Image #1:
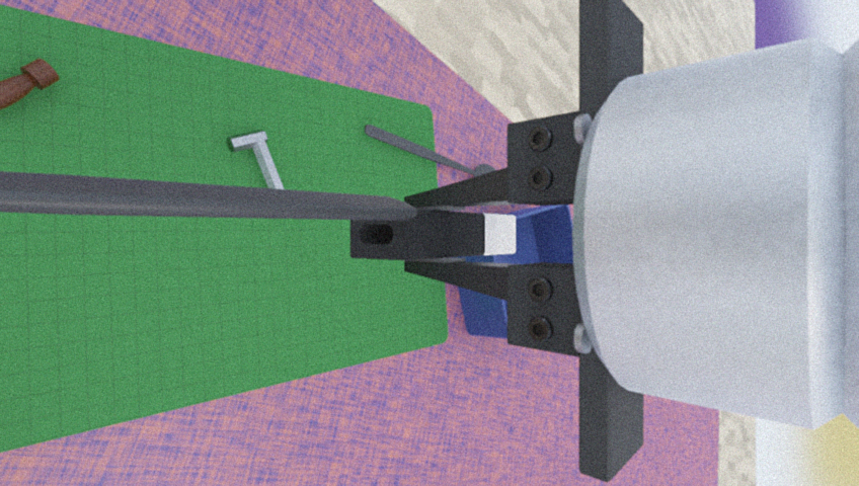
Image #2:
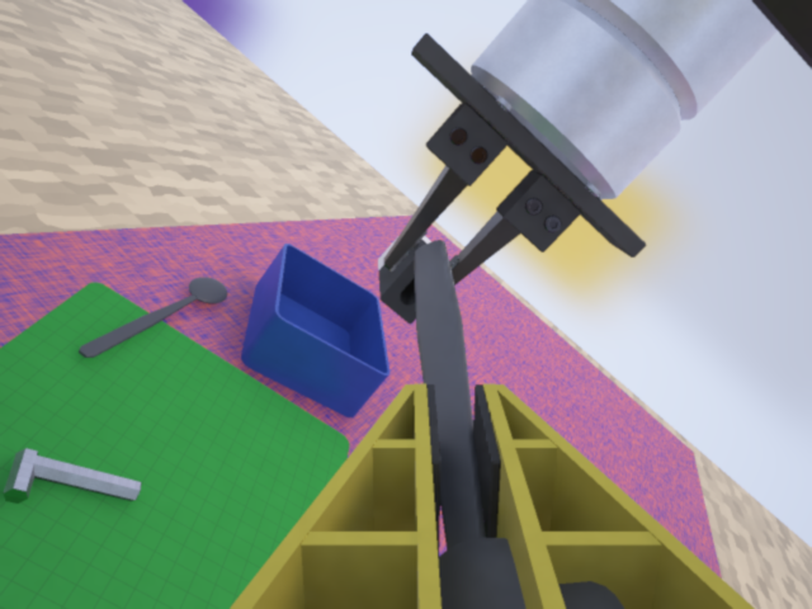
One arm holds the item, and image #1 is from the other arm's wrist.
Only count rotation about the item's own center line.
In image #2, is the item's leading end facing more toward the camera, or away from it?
Away
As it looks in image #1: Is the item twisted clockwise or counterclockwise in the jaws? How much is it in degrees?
Counterclockwise, 24°
